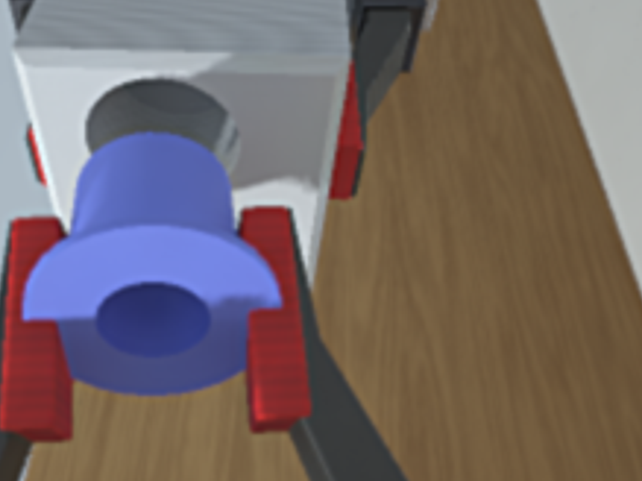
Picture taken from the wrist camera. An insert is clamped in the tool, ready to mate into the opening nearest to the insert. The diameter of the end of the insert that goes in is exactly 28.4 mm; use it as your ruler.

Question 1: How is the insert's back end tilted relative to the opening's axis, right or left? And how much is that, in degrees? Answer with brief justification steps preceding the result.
Leading end at (153, 198)
20 mm back along its center line: (153, 277)
If it were straight, that would be at (136, 285)
The difference has a component of 14.5 px right
At about 6.23 px/mm, that's 14.5 / 6.23 = 2.3 mm
Its back end leans asin(2.3 / 20) = 7° that way, so its leading end points left
=> right, 7°

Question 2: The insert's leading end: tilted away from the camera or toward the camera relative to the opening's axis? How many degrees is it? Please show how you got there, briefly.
If it were straight, the insert would be seen about 46° from end-on
It's seen about 39° from end-on
Its back end leans 46 - 39 = 7° toward the camera, so its leading end points away from the camera
=> away, 7°
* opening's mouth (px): (161, 143)
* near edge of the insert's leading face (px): (165, 133)
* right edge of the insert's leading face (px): (229, 207)
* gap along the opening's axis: 12.8 mm
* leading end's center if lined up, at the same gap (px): (152, 190)
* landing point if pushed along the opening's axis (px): (162, 151)
